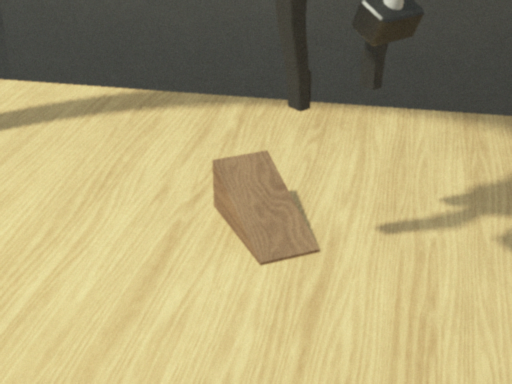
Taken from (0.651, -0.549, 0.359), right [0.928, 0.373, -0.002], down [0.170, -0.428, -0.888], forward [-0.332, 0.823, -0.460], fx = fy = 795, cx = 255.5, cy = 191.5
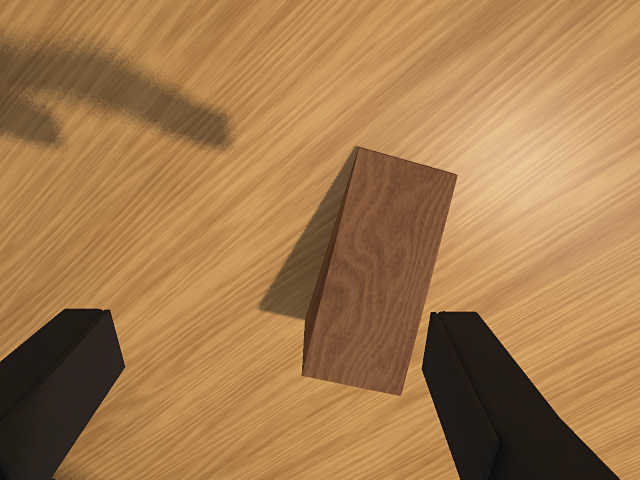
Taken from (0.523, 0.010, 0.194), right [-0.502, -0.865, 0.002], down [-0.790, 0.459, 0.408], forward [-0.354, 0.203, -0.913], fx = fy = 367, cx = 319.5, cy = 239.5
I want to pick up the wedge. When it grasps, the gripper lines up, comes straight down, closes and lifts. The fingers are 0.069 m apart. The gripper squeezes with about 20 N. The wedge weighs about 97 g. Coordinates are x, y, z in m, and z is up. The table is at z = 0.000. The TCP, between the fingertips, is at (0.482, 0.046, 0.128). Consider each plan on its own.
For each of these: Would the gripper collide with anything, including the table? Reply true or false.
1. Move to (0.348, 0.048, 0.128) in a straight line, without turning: false
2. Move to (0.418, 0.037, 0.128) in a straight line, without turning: false
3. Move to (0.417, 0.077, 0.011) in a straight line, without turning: true
